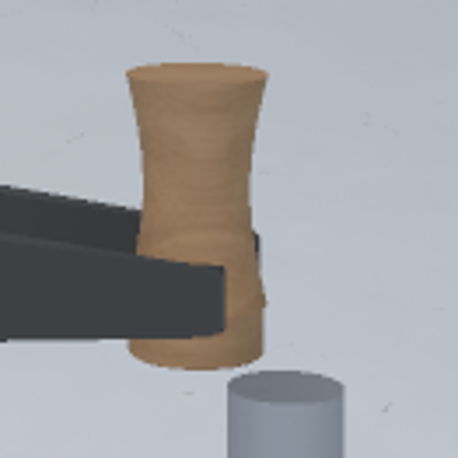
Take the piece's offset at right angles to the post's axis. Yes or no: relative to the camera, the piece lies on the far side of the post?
Yes
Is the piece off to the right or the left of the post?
It's off to the left.
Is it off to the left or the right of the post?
left
